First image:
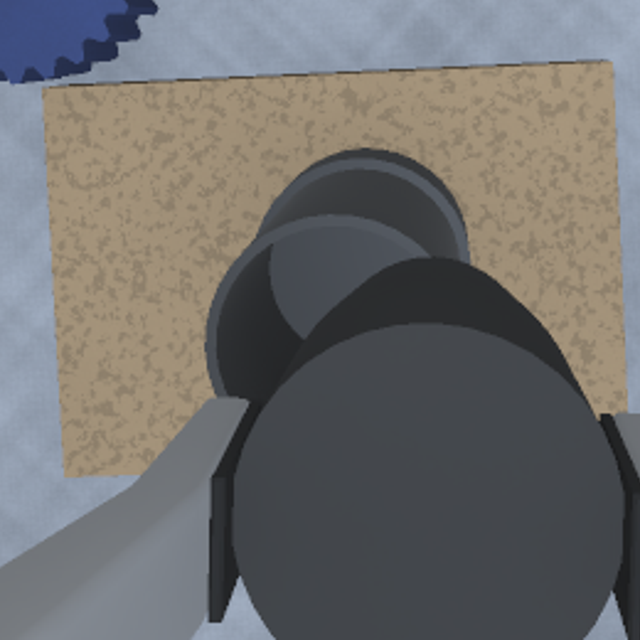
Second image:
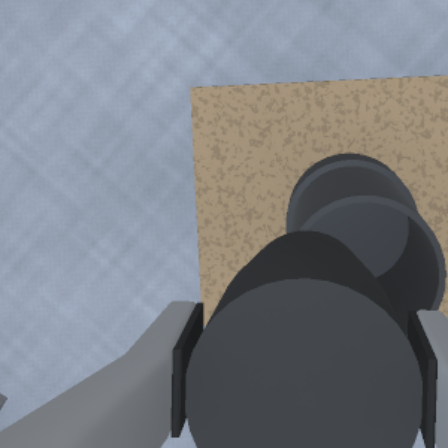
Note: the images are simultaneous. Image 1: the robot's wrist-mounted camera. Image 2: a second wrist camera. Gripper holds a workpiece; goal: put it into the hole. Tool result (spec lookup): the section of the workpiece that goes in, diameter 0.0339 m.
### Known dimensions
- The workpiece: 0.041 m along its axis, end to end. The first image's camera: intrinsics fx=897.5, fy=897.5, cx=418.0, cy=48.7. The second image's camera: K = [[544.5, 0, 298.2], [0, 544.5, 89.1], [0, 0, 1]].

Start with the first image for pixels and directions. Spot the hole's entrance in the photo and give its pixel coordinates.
[335, 345]
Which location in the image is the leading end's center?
[431, 355]
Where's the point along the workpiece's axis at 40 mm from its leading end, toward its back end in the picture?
[427, 514]
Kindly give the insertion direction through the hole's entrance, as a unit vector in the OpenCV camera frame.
[0.03, -0.02, 1.00]
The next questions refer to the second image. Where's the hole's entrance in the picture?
[365, 275]
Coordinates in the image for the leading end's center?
[306, 290]
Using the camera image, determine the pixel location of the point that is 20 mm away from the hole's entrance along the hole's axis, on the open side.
[375, 311]
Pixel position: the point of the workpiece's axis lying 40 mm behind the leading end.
[303, 394]
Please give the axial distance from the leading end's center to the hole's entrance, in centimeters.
0.67 cm
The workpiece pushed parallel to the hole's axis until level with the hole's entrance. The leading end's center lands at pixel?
[306, 279]
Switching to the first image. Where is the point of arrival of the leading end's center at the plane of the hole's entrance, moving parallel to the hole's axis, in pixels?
[432, 338]
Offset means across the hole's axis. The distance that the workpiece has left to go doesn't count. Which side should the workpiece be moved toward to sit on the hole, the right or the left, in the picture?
left
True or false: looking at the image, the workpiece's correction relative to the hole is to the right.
False
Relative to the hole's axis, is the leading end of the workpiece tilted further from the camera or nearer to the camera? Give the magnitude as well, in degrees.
0°
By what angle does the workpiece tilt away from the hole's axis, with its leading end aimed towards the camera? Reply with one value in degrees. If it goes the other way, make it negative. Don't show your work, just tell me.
0
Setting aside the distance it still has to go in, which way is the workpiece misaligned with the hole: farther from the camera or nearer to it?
Nearer
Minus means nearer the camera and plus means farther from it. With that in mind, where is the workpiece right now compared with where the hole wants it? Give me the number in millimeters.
-3.6 mm
